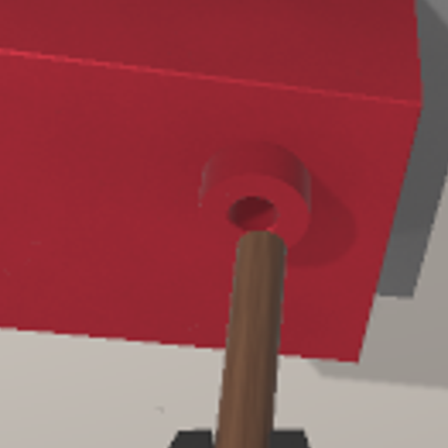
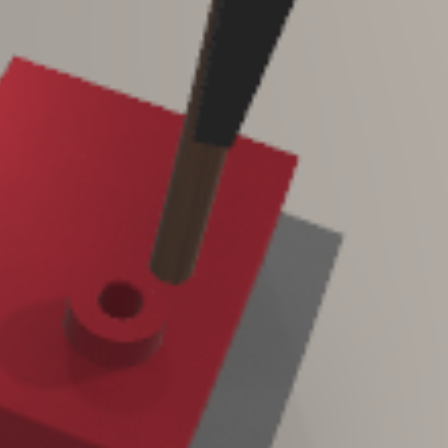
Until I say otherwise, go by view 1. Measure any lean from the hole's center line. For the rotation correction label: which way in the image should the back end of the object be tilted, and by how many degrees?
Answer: Right, 2°
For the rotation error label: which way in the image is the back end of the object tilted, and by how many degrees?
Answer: Left, 2°
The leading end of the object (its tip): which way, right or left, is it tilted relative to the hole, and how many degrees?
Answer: Right, 2°
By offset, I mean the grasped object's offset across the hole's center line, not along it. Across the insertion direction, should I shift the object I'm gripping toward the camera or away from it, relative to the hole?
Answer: I should shift it away from the camera.
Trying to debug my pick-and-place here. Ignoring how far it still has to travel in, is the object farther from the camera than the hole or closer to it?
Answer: Closer
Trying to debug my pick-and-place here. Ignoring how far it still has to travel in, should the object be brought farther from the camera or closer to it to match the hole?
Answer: Farther
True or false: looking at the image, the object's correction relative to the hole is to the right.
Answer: False
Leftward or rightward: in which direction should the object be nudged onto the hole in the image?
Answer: Leftward
